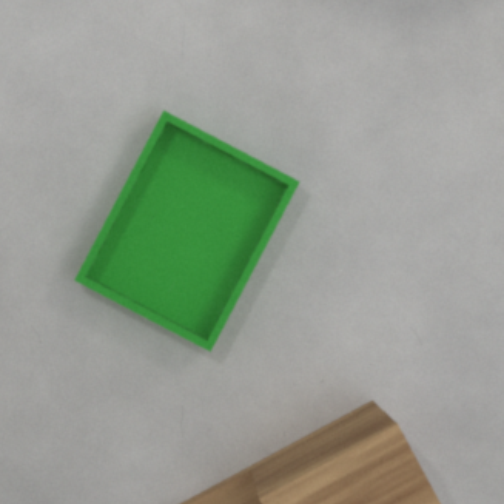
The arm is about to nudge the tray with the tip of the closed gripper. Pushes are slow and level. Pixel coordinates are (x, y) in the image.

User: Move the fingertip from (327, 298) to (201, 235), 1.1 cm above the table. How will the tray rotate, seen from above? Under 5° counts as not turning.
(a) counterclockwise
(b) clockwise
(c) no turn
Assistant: c
